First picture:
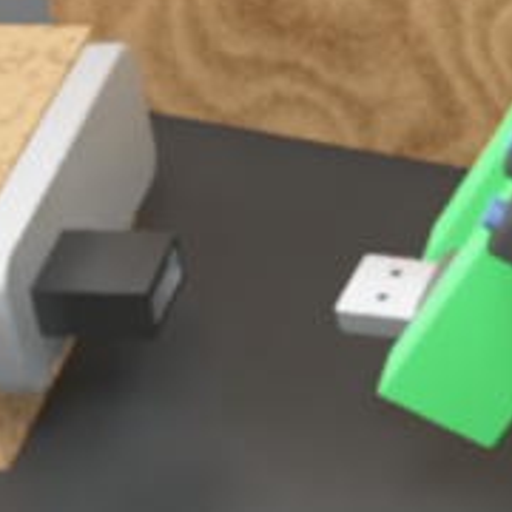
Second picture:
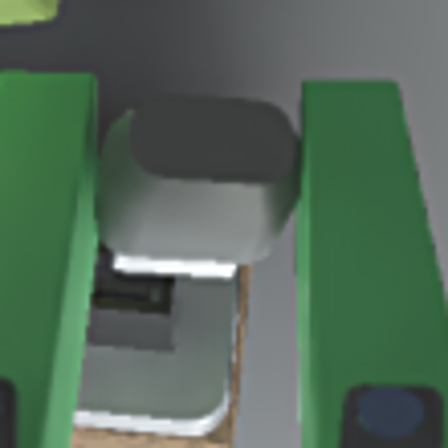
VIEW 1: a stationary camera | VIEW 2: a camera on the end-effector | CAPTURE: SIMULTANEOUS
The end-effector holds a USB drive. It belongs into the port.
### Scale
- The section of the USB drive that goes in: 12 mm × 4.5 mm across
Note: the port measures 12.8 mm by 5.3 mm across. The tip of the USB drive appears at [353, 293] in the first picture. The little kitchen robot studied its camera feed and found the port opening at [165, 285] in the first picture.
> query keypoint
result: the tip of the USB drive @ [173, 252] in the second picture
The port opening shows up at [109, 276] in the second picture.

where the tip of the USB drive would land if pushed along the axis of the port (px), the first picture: [139, 287]
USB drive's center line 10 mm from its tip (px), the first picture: [420, 301]
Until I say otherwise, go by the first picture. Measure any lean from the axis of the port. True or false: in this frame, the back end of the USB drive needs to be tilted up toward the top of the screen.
True
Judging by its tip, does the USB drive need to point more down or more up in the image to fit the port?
down
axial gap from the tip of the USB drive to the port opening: 31 mm
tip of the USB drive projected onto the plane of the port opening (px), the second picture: [181, 334]
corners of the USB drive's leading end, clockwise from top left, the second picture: [115, 227], [232, 234], [231, 277], [113, 269]
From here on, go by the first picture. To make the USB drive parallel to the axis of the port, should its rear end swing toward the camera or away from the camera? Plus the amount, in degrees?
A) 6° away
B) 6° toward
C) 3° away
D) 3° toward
A
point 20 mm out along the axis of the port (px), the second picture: [97, 220]
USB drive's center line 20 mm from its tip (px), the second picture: [196, 185]
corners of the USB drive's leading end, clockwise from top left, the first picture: [366, 254], [371, 278], [341, 332], [335, 307]
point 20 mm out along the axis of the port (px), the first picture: [302, 289]
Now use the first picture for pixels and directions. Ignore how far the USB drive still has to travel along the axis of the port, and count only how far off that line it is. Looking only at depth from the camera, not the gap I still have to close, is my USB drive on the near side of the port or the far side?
It's on the near side.
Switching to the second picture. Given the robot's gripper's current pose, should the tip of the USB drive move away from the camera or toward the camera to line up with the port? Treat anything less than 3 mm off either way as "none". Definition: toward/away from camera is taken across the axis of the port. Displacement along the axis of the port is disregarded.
away
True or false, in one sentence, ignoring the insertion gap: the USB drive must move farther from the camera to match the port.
True, it must move farther from the camera.
